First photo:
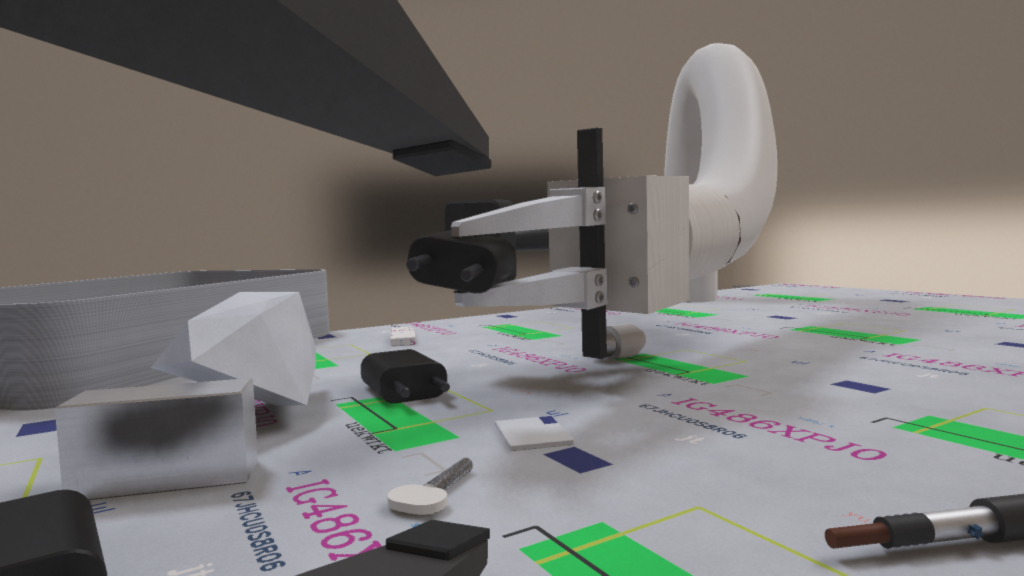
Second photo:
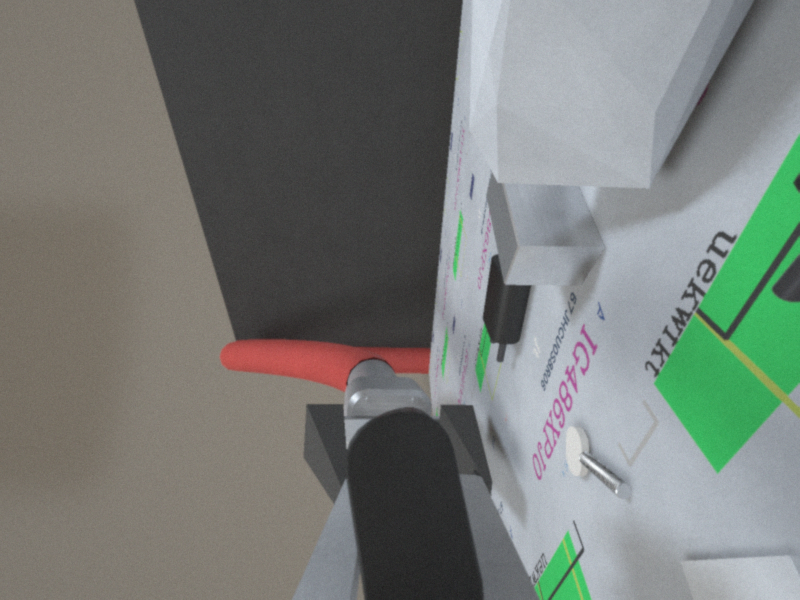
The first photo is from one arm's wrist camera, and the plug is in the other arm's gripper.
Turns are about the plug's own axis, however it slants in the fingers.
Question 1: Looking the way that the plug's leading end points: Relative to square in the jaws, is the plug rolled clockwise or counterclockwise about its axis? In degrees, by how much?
counterclockwise, 12 deg

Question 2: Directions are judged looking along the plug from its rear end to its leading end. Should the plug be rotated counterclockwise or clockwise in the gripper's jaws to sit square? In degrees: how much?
clockwise, 12 deg

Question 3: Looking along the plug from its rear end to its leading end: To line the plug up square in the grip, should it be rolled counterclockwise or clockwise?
clockwise

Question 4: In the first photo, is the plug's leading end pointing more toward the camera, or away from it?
toward

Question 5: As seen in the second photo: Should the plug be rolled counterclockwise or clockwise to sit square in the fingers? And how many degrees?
clockwise, 12 deg
